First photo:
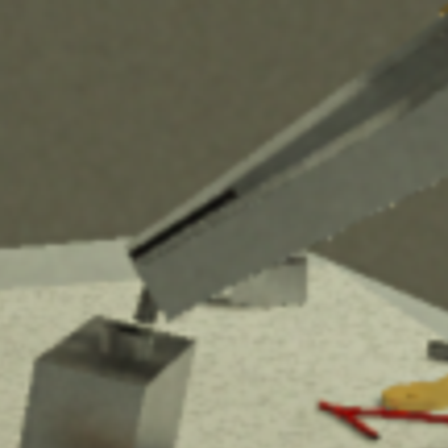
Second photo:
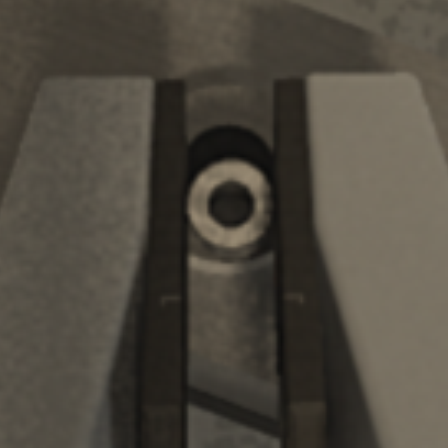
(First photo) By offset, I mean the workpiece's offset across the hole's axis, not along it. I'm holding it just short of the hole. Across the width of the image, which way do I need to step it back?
To the left.

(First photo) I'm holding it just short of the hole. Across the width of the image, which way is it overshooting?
To the right.

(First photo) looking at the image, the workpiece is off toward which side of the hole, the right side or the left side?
the right side

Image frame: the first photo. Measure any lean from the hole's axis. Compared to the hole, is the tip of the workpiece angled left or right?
Left.

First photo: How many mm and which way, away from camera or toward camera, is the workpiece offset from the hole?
1 mm away from the camera.

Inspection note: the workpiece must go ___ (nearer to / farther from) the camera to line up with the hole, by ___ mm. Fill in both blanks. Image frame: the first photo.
Nearer to, 1 mm

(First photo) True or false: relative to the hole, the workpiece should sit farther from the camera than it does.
False
